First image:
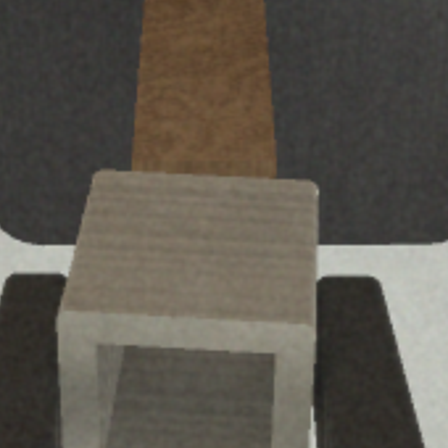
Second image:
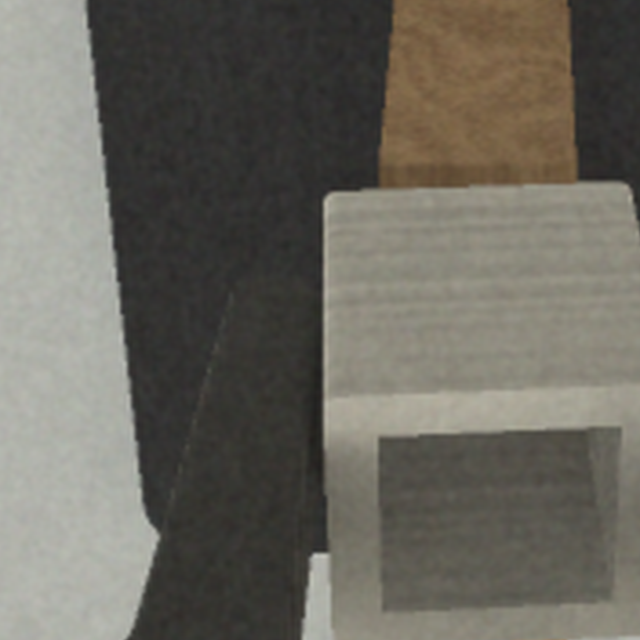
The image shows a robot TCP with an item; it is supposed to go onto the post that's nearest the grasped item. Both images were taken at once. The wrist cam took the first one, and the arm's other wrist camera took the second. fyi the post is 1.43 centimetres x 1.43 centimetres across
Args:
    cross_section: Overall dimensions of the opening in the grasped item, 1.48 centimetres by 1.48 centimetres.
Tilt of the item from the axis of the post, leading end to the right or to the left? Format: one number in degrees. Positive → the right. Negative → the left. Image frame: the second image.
-4
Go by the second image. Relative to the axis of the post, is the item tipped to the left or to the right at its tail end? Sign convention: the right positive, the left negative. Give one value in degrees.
+4
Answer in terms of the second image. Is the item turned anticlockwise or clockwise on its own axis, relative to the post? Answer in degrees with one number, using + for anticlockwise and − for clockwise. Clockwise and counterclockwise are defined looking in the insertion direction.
-1
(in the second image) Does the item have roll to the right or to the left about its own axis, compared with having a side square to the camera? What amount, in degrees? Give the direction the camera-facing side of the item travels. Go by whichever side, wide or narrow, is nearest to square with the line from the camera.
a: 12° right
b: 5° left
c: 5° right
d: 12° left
c
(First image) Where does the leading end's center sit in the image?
[204, 265]
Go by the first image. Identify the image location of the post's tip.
[204, 220]
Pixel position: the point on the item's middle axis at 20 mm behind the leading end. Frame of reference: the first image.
[186, 405]
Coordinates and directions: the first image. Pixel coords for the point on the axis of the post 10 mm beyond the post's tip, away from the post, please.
[204, 281]
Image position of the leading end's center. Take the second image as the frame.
[477, 306]
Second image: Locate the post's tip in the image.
[478, 243]
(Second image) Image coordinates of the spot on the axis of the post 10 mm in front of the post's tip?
[476, 328]
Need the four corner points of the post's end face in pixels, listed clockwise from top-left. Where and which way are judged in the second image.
[379, 164], [576, 164], [573, 320], [384, 320]
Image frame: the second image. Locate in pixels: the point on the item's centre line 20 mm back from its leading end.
[497, 505]
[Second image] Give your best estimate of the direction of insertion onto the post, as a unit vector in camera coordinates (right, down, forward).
[0.00, -0.48, 0.88]
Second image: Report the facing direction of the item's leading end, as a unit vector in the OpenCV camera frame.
[-0.08, -0.49, 0.87]
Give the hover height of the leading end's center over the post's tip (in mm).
7.5 mm
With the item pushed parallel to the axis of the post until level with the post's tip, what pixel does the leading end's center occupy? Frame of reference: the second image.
[478, 243]
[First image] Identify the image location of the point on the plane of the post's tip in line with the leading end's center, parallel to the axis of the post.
[204, 220]
